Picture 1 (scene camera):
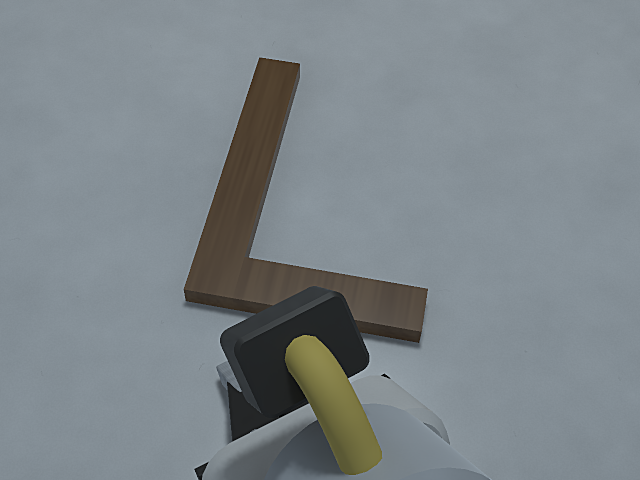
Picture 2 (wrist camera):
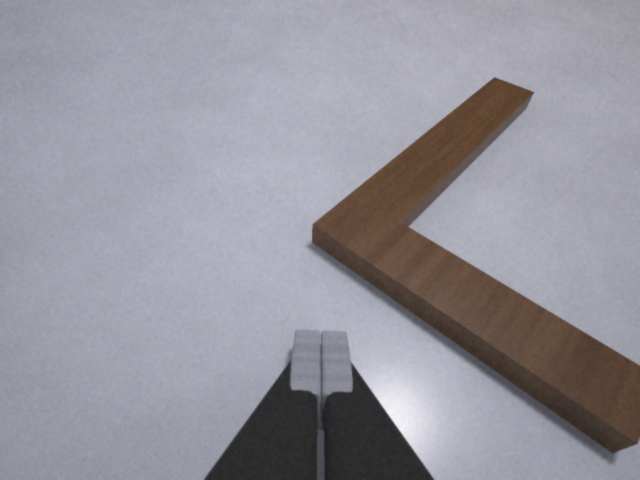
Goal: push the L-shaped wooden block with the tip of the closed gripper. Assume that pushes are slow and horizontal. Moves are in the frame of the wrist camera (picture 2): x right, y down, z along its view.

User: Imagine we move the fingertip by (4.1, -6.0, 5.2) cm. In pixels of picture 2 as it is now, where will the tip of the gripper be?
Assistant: (408, 187)

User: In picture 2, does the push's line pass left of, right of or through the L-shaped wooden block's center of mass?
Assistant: Left of it

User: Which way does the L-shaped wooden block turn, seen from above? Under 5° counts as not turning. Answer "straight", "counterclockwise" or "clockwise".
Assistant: clockwise

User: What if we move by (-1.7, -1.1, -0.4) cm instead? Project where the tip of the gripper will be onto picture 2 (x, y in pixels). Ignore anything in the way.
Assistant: (267, 315)

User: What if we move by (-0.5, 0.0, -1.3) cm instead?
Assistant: (303, 357)

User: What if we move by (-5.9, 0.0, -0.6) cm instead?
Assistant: (134, 350)
